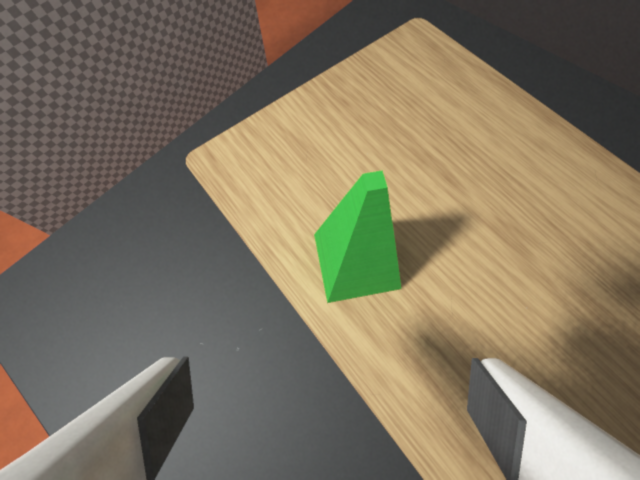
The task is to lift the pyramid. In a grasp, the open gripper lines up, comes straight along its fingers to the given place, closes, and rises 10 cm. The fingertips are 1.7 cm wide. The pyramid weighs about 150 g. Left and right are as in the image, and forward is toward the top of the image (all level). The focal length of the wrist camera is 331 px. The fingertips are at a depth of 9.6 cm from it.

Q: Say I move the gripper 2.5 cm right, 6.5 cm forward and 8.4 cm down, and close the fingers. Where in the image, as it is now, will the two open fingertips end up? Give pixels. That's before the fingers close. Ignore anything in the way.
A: (302, 262) and (436, 262)

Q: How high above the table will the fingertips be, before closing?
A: 6.7 cm

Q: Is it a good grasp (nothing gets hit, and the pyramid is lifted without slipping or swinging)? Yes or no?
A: No

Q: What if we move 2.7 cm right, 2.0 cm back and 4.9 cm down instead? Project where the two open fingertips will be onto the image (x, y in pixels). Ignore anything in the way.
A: (296, 434) and (497, 436)

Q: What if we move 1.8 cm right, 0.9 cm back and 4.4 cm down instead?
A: (273, 406) and (475, 407)
